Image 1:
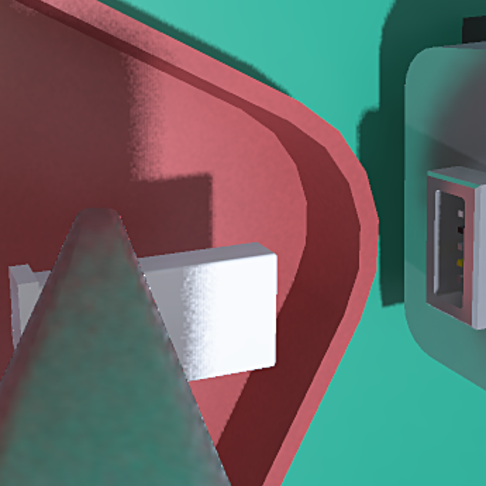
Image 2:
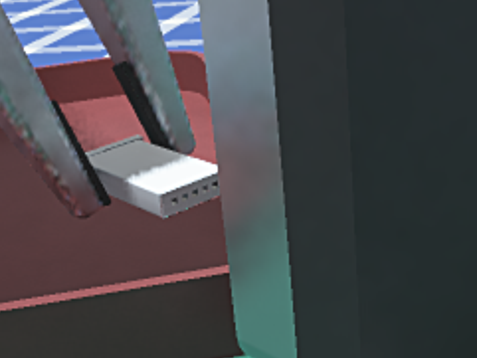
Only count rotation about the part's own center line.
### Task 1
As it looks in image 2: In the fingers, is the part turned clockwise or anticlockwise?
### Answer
clockwise

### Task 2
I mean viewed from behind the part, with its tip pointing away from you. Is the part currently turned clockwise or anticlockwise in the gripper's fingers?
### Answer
anticlockwise

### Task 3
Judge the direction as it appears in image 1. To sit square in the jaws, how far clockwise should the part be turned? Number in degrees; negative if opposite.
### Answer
11

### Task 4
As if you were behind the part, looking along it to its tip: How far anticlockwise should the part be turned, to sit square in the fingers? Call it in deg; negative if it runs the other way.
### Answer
-11
